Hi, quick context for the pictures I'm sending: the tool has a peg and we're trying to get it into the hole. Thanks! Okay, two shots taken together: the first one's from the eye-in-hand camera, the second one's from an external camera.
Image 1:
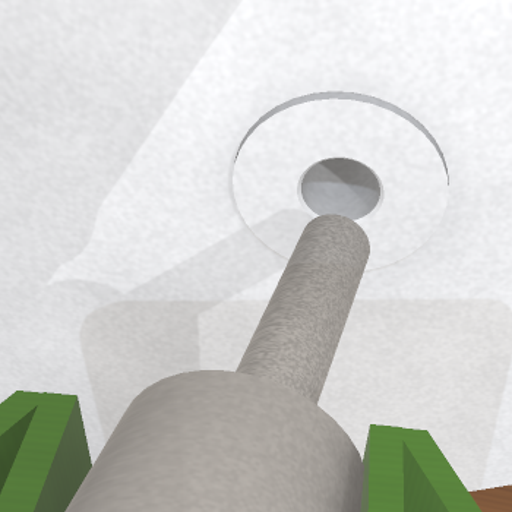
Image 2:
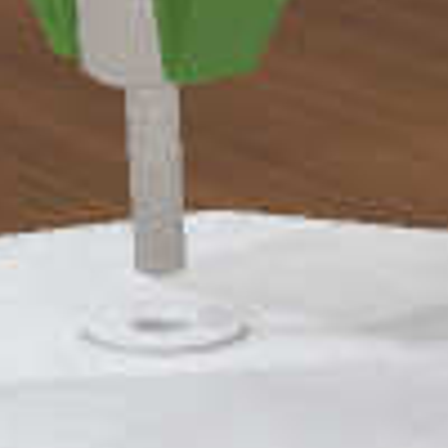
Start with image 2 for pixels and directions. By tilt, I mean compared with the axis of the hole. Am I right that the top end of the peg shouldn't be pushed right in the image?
No
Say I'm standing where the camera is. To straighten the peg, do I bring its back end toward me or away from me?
Away
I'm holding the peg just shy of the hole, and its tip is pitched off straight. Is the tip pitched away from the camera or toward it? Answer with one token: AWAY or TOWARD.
AWAY
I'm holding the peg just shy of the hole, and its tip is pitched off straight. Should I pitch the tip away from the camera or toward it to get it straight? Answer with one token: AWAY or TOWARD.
TOWARD
